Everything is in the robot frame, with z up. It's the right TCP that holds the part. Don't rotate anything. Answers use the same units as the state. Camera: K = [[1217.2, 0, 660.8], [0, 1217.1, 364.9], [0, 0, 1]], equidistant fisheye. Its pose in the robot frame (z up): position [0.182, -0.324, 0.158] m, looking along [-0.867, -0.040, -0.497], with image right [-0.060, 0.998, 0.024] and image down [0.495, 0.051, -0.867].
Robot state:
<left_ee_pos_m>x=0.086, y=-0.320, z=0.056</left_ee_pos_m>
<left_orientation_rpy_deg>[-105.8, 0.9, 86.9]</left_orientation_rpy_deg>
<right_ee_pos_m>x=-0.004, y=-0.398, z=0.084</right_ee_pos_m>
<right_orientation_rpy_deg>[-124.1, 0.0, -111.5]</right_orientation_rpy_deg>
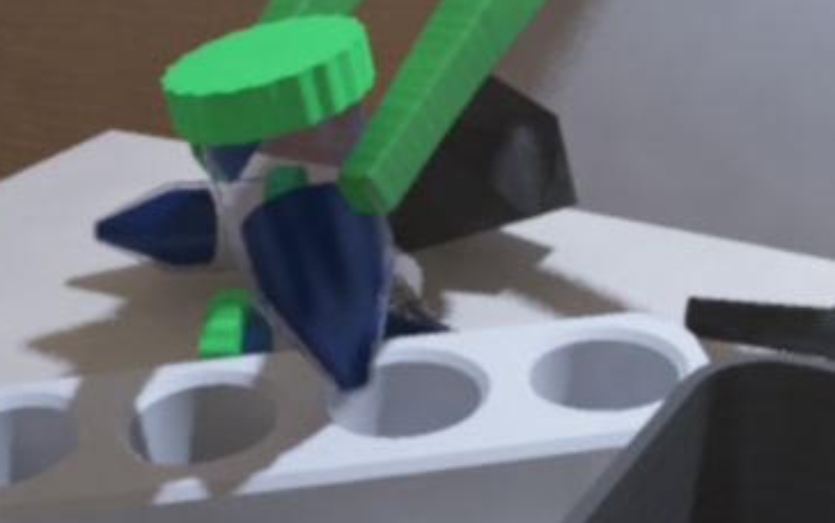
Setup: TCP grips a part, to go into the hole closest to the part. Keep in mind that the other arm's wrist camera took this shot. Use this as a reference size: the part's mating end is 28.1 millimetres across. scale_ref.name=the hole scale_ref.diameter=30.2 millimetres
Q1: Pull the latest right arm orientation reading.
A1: [-124.1, 0.0, -111.5]
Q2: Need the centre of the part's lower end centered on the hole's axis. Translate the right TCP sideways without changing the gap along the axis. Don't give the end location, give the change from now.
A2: x=-0.003, y=0.009, z=0.000
